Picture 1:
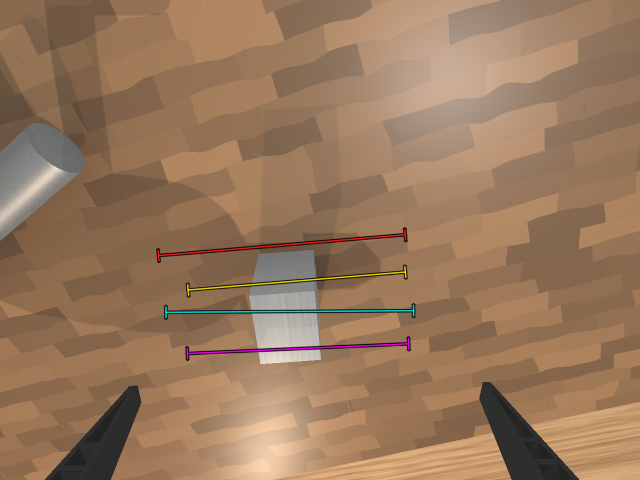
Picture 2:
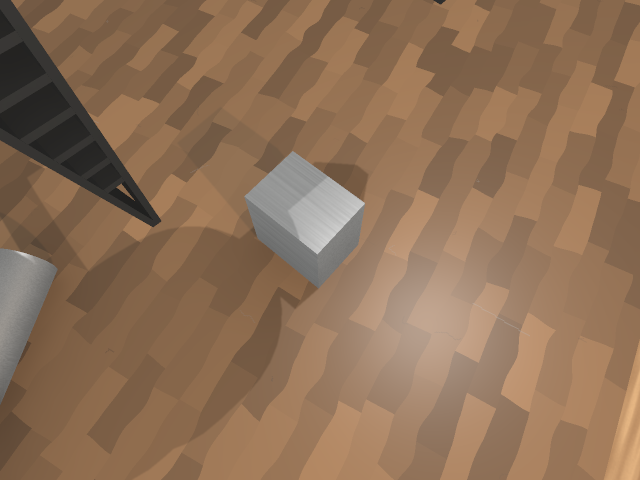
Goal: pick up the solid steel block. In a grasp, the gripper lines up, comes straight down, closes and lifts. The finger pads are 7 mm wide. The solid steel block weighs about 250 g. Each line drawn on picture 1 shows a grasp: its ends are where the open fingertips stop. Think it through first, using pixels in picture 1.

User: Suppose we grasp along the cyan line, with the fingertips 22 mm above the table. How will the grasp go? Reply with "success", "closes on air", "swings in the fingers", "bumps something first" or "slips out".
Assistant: Open fingertips: (165, 312) and (413, 310)
Way in: clear.
The fingers overlap it by 14 mm from their tips.
Width at the pads: 26 mm
Once gripped, the pads press on it head-on.
Weight: about 250 g
Center of mass: (288, 304), 1 mm horizontally from the middle of where it's gripped
The pads can hold that.
Answer: success
